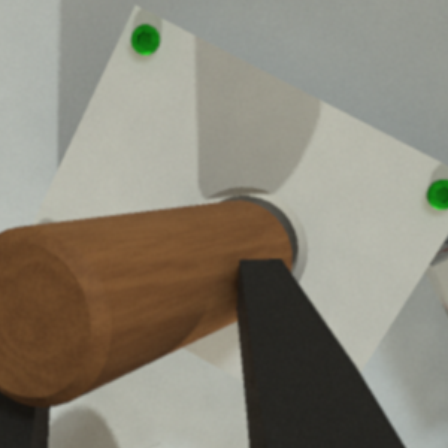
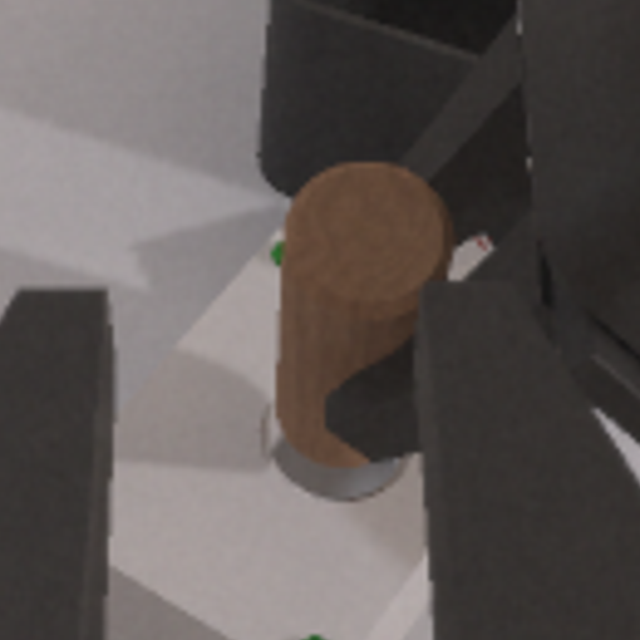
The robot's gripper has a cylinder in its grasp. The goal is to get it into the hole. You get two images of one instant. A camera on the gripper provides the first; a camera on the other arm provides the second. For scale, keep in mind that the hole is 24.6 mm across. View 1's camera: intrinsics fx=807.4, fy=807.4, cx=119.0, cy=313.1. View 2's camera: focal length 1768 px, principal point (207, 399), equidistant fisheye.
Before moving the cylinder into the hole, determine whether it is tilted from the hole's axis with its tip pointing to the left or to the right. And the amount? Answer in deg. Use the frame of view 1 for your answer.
17° right

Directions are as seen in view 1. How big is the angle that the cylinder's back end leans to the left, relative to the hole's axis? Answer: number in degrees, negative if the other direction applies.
17

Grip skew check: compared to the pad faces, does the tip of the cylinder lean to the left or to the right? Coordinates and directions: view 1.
Right

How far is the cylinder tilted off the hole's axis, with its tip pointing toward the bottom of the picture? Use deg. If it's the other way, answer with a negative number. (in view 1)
1

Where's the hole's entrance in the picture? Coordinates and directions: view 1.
(242, 251)

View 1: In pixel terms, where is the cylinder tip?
(239, 257)

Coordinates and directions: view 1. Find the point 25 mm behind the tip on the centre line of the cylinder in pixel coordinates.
(191, 271)

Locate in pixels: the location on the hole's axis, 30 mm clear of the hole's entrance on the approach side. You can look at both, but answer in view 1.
(232, 271)

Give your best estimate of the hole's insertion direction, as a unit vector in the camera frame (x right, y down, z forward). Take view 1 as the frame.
[0.21, -0.20, 0.96]

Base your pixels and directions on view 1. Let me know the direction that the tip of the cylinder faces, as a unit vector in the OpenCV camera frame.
[0.48, -0.16, 0.86]

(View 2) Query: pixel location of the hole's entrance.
(336, 436)

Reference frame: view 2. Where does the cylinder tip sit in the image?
(341, 407)

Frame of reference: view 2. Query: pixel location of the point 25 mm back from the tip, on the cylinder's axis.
(349, 360)

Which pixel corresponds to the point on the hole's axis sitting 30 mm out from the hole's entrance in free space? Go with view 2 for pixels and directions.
(352, 339)

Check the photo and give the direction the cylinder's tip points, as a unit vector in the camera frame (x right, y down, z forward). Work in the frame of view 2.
[0.02, 0.31, 0.95]

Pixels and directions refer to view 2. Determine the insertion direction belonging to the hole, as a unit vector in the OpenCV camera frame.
[-0.03, 0.57, 0.82]

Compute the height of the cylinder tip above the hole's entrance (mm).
9.6

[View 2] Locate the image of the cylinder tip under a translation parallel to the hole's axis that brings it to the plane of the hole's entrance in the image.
(336, 436)

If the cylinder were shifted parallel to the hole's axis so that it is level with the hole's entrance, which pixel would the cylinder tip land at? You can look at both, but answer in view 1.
(242, 251)
